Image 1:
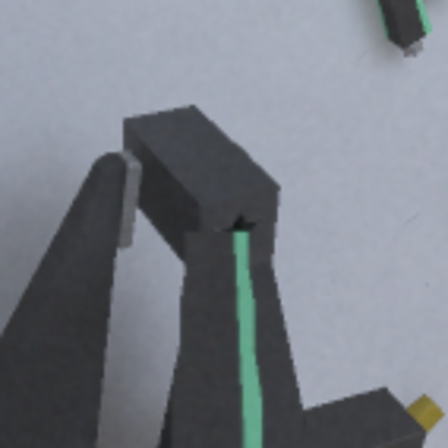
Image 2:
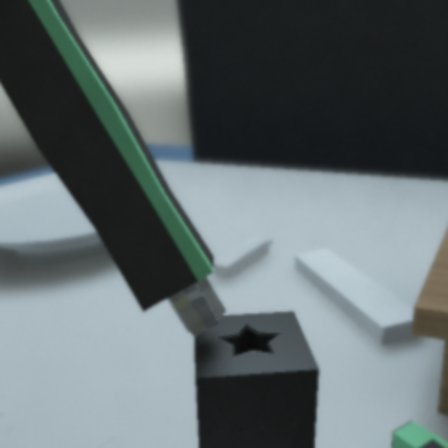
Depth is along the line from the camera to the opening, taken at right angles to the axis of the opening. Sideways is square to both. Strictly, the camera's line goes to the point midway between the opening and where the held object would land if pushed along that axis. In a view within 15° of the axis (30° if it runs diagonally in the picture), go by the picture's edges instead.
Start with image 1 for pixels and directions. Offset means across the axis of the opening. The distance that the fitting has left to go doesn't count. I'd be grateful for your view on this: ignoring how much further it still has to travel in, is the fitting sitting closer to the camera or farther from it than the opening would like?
closer
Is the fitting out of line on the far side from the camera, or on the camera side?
On the camera side, 3.1 mm.
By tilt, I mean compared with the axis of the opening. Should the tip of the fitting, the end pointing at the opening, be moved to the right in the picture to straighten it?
No
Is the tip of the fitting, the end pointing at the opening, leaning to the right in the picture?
Yes
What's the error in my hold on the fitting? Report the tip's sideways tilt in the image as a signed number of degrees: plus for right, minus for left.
16°
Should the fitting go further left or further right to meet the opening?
right
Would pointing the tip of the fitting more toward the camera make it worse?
No
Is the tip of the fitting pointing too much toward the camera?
No
